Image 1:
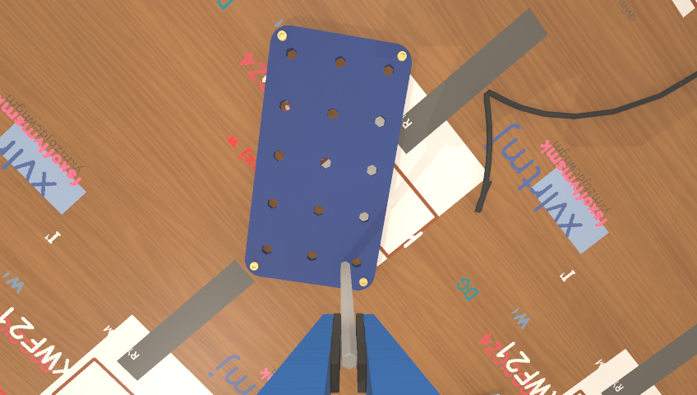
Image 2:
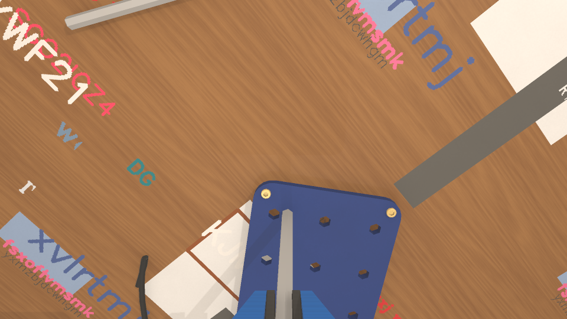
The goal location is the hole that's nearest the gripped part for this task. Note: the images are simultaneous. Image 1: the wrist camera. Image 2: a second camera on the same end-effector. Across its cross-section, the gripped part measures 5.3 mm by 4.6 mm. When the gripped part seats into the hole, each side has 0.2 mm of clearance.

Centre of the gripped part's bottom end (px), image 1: [345, 265]
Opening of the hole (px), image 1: [356, 262]
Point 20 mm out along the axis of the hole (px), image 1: [358, 277]
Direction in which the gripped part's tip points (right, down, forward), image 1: [-0.03, -0.14, 0.99]
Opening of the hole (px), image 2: [274, 214]
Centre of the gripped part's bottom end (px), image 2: [287, 213]
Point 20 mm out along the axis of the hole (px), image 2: [272, 235]
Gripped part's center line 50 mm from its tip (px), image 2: [284, 279]
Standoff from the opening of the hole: 2 mm
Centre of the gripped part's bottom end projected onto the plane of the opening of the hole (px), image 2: [287, 212]
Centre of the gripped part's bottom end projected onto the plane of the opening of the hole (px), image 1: [345, 264]
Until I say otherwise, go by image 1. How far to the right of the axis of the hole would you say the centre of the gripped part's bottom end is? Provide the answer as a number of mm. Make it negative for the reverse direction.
-6
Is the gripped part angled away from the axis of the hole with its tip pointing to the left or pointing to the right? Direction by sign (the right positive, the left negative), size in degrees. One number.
-1
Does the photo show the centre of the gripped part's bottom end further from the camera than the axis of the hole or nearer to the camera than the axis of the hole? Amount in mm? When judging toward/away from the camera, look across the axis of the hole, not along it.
Further, 1 mm
